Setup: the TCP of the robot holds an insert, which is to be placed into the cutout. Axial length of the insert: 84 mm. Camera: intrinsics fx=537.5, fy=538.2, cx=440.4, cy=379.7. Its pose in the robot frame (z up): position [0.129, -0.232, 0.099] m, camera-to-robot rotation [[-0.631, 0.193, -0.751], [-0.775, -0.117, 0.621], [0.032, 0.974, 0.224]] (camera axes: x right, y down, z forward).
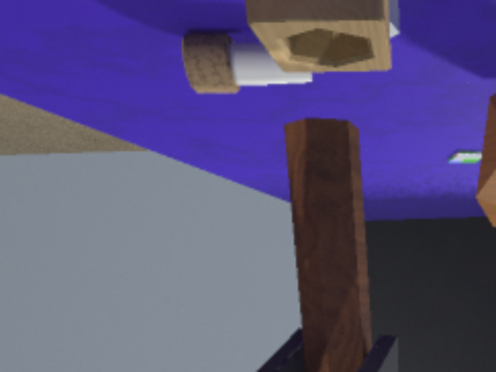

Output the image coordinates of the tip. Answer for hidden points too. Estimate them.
(322,126)
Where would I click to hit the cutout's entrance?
(327,49)
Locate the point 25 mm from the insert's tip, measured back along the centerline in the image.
(330,236)
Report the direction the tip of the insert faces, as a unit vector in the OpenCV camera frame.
[-0.03, -0.97, -0.22]
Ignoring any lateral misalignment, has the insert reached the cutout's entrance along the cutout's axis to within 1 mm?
No
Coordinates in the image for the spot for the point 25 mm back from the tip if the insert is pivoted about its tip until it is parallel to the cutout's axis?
(330,236)
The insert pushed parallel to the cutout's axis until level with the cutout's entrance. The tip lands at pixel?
(317,59)
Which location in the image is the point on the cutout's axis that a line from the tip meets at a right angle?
(332,119)
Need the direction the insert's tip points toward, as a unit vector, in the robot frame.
[0.00, 0.00, -1.00]
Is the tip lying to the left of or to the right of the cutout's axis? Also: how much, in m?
0.0025 m left
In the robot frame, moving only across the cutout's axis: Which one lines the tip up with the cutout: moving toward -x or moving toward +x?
+x
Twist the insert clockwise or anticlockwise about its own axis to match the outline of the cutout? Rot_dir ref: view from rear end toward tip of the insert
Clockwise
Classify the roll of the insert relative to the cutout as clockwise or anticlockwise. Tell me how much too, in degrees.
10° anticlockwise
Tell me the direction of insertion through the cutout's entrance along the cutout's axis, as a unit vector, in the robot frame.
[0.00, 0.00, -1.00]
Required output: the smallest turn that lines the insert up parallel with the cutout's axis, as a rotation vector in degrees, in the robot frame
[0, 0, 0]
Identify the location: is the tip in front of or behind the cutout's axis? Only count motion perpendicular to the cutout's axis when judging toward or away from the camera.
Behind
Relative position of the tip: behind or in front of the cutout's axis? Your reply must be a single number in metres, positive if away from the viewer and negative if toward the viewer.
0.0065
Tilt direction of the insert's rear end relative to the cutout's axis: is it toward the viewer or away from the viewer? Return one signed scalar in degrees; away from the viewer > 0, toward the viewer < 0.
0
